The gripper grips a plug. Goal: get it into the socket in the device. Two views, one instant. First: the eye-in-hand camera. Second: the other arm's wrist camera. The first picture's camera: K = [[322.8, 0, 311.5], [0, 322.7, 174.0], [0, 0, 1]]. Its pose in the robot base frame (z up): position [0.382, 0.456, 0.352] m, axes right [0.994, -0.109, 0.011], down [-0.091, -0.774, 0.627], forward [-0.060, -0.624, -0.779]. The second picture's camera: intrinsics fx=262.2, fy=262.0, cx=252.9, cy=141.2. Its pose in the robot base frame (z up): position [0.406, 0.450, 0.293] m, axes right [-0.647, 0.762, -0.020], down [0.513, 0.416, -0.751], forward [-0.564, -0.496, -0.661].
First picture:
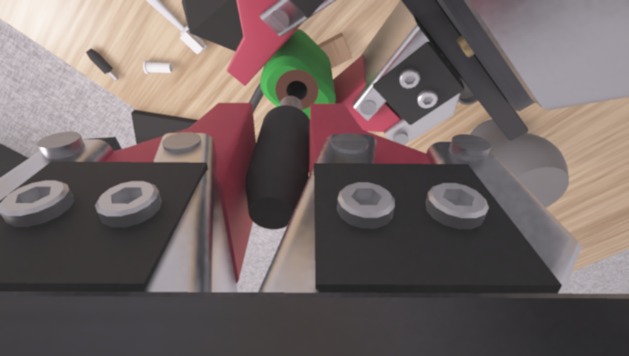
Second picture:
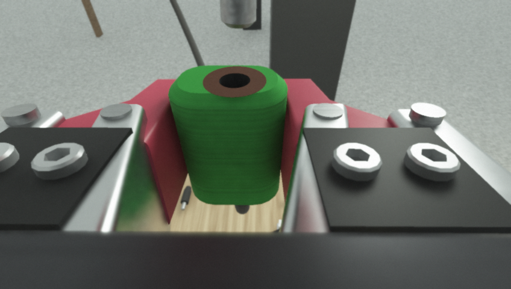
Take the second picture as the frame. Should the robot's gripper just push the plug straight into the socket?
No. Move the plug 1.1 mm left. Then push it straight in.
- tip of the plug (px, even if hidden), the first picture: x=291, y=105
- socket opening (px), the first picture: x=296, y=90
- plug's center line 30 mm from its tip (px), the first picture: x=276, y=184
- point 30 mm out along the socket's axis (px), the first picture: x=291, y=155
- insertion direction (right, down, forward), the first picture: [0.00, -0.62, 0.78]
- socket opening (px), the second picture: x=234, y=80
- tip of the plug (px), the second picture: x=238, y=24
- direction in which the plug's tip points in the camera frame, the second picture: [-0.02, 0.77, 0.64]
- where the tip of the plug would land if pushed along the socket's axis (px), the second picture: x=240, y=79
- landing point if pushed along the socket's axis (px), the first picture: x=293, y=88
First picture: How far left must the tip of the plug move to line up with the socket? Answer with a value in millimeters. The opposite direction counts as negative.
-1.1
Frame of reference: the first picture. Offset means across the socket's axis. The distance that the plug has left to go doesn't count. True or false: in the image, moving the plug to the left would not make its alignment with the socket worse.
False
